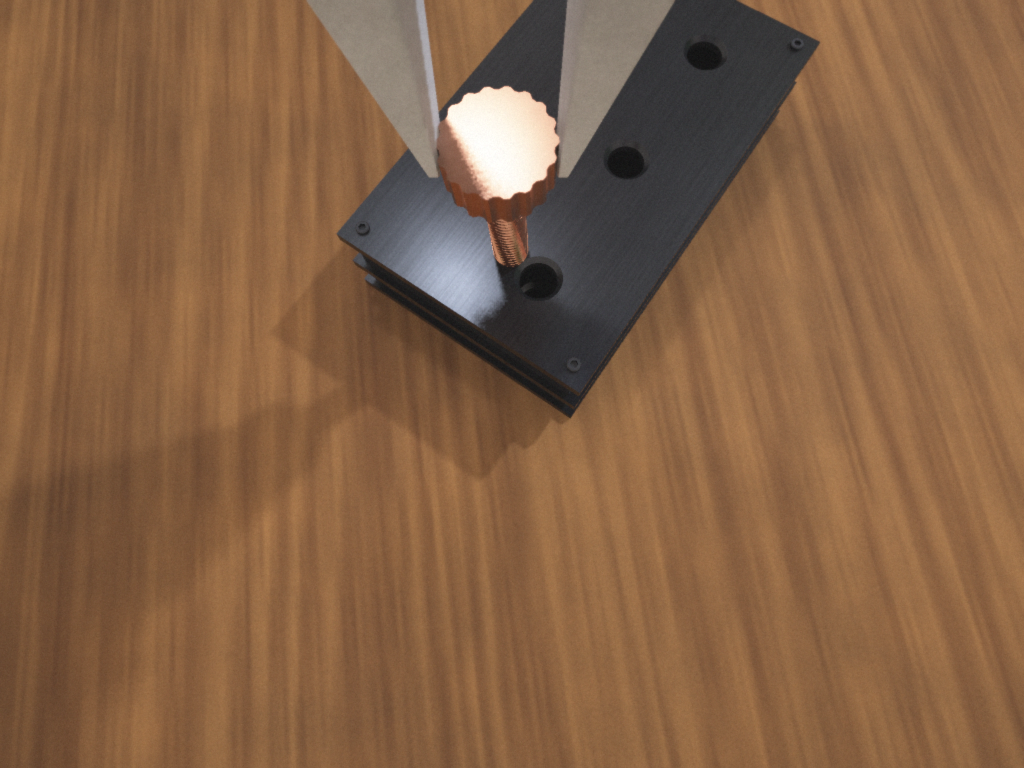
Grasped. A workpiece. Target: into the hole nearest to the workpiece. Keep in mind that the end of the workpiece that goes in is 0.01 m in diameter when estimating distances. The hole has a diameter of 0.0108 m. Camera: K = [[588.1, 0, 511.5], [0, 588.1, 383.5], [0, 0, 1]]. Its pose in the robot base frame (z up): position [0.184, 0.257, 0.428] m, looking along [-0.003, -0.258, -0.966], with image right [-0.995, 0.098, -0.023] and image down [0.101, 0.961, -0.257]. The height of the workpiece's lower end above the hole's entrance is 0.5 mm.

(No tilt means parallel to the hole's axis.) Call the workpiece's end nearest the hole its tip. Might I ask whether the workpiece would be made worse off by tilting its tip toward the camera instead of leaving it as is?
No

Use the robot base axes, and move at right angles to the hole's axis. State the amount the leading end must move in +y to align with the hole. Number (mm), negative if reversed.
+8.9

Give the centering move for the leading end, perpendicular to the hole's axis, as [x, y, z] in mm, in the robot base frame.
[-6.8, 8.9, 0.0]

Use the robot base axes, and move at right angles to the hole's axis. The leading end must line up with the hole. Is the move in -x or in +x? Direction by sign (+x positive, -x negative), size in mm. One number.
-6.8

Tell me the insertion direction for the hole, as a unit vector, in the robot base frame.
[0.00, 0.00, -1.00]

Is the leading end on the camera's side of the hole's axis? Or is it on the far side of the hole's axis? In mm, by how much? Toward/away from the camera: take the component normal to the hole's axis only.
far side, 8.2 mm

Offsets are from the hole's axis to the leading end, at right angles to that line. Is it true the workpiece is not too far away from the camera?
No

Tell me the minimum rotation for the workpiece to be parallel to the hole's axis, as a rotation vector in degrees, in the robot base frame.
[5, -2, 0]

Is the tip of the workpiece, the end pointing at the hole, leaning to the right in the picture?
Yes

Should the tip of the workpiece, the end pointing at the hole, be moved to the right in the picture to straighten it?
No
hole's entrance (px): (538, 278)
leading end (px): (510, 250)
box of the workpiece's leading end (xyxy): [493, 235, 527, 267]
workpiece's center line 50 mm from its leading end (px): (497, 149)
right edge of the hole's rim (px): (558, 278)
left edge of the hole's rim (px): (519, 278)
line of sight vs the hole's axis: 25 deg
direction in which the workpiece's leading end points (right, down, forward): [0.05, 0.18, 0.98]
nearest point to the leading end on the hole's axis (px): (538, 277)
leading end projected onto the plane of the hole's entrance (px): (511, 251)
